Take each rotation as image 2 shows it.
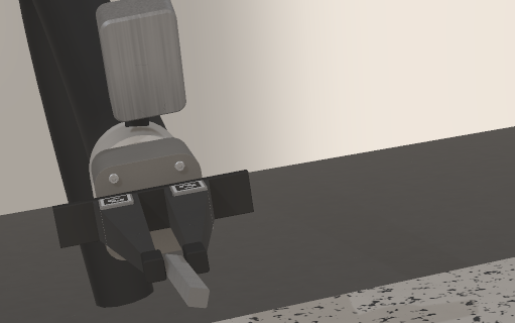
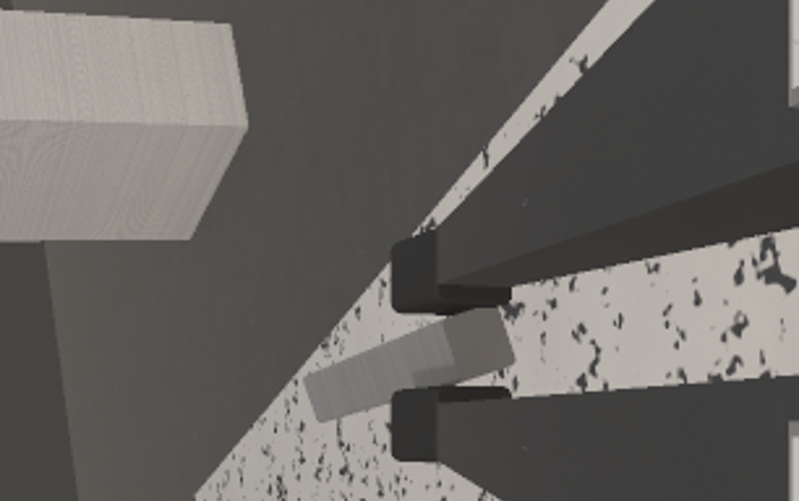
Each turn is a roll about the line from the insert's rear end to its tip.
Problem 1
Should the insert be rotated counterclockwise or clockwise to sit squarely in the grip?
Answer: Clockwise

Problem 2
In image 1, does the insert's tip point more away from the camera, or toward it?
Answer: Toward
